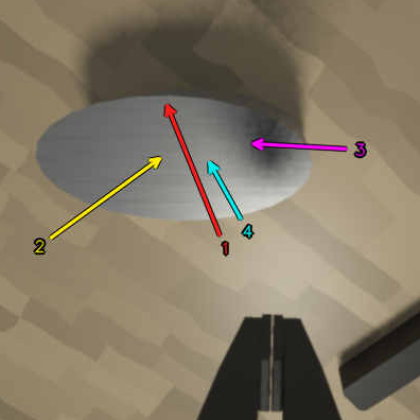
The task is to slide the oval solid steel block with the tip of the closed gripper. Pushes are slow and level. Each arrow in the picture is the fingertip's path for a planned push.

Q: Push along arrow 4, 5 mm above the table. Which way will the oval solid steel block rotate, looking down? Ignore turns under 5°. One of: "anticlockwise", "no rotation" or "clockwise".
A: no rotation

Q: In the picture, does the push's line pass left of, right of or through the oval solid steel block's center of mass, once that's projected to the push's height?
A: Through it
